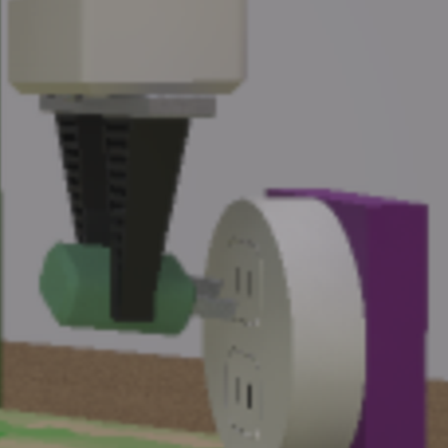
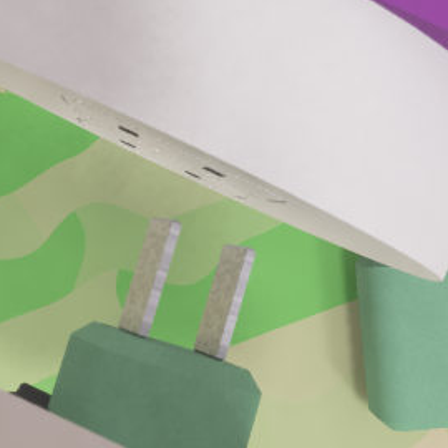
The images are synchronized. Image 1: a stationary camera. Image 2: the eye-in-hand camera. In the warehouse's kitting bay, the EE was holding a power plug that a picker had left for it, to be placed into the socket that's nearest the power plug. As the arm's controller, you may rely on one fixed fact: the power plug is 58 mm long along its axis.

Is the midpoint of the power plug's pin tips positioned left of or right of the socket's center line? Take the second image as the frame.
Right

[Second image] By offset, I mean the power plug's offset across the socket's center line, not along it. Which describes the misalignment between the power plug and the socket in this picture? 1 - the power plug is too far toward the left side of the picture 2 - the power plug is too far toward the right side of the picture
2

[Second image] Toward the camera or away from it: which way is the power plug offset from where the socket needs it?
Away

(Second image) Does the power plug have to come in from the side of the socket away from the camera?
Yes

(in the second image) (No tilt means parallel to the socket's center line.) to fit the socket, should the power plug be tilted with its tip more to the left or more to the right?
right

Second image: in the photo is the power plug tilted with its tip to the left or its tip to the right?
left

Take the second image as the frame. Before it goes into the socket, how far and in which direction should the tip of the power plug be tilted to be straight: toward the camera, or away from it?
7° toward the camera

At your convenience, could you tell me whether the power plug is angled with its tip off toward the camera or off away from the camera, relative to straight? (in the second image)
Away

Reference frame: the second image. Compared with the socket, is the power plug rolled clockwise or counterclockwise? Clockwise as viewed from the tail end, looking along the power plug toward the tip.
Clockwise

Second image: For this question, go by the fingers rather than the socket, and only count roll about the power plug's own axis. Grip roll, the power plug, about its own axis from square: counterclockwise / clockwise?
Clockwise

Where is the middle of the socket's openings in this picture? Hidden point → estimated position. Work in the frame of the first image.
(243, 281)

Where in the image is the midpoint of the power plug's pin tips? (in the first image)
(228, 299)

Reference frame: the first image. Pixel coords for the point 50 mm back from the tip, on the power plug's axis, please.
(77, 285)

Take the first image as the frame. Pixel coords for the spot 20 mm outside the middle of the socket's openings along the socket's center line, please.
(181, 283)

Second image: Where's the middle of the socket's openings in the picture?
(171, 151)

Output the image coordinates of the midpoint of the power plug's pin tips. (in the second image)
(204, 233)

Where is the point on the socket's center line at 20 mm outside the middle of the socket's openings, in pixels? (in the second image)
(107, 285)

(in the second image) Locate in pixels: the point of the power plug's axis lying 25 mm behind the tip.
(152, 408)

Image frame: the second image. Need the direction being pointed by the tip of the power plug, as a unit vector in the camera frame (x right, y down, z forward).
[0.30, -0.95, 0.13]

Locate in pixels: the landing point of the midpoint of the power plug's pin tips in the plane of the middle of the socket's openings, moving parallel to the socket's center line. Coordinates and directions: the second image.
(228, 181)

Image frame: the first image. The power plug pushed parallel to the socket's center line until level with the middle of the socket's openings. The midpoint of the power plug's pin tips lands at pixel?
(253, 298)

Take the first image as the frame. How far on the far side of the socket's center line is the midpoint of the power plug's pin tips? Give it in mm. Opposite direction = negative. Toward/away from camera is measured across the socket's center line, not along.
-9

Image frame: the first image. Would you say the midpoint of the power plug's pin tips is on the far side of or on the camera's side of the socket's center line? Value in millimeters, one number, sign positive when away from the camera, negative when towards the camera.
-9
